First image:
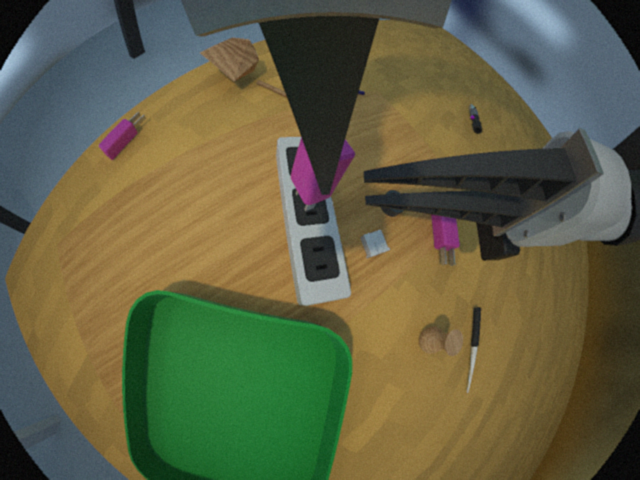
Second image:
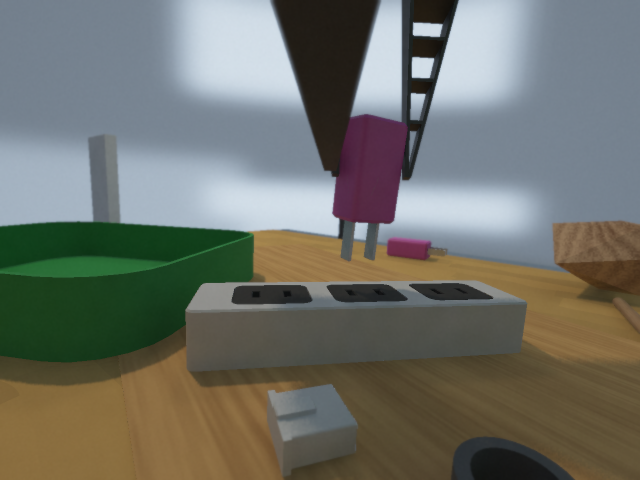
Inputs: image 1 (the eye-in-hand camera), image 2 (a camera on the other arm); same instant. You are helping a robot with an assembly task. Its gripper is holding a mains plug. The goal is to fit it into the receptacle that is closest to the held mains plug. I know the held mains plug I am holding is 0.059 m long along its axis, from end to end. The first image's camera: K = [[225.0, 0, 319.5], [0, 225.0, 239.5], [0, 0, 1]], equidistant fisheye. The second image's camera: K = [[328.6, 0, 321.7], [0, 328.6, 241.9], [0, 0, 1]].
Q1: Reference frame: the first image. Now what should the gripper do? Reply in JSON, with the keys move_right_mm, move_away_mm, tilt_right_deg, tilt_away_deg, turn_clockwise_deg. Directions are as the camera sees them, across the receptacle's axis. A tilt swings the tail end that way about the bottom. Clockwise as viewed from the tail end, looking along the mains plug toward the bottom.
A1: {"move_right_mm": 4.9, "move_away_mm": 5.4, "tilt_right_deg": 0, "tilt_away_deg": -4, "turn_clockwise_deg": 18}
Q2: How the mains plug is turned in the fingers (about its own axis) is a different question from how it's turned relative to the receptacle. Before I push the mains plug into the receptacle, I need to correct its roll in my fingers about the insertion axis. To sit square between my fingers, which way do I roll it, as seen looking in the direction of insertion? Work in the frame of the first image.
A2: Clockwise
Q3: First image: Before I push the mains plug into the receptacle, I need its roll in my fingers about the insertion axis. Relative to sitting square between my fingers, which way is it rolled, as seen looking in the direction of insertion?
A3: Counterclockwise
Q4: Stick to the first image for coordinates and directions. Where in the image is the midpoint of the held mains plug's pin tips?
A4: (304,201)
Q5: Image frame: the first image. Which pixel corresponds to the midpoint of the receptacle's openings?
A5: (310,205)
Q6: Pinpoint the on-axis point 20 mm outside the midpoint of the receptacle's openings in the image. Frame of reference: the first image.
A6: (316,192)
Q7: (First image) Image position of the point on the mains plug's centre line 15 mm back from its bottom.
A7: (309,189)
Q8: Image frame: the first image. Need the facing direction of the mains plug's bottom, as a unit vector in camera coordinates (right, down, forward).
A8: [-0.25, 0.33, 0.91]
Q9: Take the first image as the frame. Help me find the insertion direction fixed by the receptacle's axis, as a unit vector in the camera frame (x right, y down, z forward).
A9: [-0.22, 0.27, 0.94]
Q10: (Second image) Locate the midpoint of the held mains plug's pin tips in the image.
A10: (357,259)
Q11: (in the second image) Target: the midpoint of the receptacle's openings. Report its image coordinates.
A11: (365,292)
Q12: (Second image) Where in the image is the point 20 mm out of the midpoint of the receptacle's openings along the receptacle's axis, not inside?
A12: (368,246)
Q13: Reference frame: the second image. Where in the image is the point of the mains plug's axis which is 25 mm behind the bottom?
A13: (364,203)
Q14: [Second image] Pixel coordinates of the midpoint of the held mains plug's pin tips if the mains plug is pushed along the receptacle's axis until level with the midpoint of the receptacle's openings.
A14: (355,287)
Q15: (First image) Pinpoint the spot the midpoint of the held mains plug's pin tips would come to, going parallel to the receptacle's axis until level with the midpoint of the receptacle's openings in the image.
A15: (301,208)
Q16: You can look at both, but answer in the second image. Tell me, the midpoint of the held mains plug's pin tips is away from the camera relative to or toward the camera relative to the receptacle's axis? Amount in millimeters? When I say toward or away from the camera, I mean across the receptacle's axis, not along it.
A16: 5.9 mm away
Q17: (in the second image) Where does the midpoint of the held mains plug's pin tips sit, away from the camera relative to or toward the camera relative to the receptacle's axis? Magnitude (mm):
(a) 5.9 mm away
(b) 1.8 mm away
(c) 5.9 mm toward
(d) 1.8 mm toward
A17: a
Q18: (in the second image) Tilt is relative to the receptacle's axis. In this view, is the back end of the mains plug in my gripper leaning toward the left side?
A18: No
